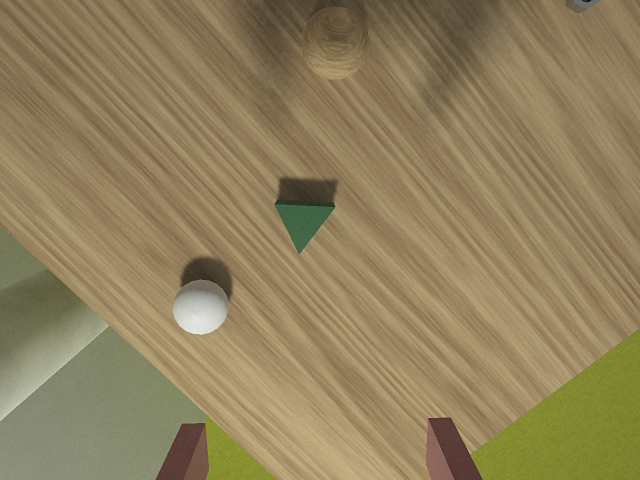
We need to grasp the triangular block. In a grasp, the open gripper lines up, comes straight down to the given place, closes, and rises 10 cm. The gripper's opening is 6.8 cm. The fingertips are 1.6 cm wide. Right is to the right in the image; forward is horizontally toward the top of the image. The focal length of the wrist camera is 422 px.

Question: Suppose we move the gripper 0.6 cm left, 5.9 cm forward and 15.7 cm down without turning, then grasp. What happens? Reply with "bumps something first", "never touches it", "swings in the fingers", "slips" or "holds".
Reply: holds

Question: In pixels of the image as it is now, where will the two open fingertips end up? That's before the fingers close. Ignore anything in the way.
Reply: [252, 197] and [357, 195]

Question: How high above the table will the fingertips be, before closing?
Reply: 0.6 cm
